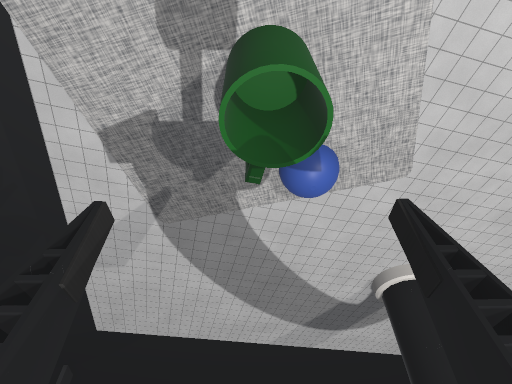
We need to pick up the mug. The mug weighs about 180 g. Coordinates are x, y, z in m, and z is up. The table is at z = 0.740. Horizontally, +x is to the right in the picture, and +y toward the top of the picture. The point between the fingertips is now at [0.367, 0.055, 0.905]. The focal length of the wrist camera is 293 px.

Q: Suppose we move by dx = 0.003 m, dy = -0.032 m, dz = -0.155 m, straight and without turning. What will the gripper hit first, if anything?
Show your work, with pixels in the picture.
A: Path of the gripper's tip: [252, 209] to [255, 104]
Height above the table: 0.165 m to 0.010 m
Nothing is in the way.
Answer: Nothing

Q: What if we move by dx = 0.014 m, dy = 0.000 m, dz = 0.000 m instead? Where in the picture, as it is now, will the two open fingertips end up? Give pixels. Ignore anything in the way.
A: [147, 210] and [428, 207]

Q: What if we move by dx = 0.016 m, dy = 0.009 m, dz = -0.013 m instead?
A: [153, 170] and [425, 168]

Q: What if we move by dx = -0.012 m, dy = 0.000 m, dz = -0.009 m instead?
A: [90, 194] and [355, 192]

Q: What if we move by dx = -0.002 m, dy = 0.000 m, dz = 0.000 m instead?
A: [104, 210] and [385, 208]

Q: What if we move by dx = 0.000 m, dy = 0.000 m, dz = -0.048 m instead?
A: [144, 142] and [358, 140]

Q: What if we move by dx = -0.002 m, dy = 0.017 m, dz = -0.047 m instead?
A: [129, 112] and [362, 111]
